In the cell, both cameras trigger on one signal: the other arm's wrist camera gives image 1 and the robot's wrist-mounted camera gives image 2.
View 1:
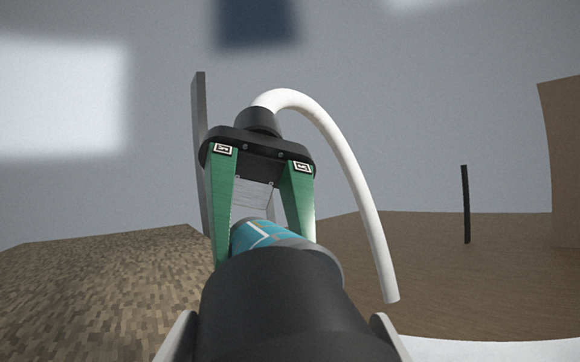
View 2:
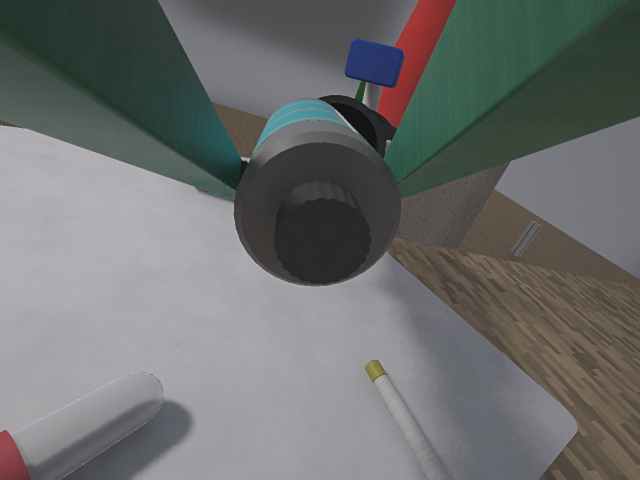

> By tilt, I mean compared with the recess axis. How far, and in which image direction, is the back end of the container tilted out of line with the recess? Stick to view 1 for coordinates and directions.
12° to the left
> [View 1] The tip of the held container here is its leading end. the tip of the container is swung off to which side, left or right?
right
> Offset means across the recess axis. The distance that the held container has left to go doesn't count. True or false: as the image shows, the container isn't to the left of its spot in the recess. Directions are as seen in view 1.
True
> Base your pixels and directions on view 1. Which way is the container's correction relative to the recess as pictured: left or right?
Left
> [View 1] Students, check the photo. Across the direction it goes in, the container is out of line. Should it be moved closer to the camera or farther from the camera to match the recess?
Closer
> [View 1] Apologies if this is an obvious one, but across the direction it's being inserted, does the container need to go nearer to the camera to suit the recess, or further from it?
nearer
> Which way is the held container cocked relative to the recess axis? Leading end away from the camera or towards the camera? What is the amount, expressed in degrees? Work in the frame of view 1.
Towards, 8°
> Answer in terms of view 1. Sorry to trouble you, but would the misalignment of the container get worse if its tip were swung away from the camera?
No
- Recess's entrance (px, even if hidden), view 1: [271, 308]
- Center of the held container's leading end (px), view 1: [302, 293]
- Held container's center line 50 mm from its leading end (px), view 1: [268, 260]
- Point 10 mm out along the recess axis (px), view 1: [268, 293]
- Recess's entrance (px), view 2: [334, 149]
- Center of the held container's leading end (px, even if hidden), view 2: [306, 143]
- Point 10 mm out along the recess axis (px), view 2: [334, 149]
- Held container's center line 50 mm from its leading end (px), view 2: [311, 172]
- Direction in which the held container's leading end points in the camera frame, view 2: [-0.07, -0.46, 0.89]
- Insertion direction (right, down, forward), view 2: [0.04, -0.26, 0.97]
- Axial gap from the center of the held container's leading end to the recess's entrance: 9.2 mm
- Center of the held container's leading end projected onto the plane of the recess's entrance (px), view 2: [308, 143]
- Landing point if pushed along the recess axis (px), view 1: [308, 306]
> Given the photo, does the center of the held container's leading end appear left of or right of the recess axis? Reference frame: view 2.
Left
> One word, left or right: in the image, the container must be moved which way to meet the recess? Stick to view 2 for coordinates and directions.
right
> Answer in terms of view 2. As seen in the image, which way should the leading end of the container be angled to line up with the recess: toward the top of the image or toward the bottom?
bottom
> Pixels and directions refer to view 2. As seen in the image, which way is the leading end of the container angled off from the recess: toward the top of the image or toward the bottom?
top
